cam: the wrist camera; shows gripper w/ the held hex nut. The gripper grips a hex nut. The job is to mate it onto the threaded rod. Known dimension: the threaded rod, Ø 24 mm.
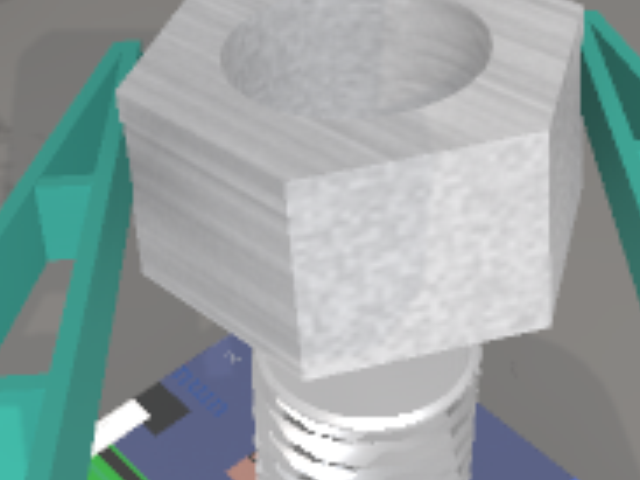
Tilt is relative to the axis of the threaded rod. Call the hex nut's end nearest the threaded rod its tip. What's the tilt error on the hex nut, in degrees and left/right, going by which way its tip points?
4° right
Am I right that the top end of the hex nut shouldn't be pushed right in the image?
No
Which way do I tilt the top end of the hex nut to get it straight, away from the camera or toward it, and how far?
Toward the camera, 8 degrees
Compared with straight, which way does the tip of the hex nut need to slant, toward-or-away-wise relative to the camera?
Away from the camera
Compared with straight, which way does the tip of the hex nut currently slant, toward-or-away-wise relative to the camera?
Toward the camera
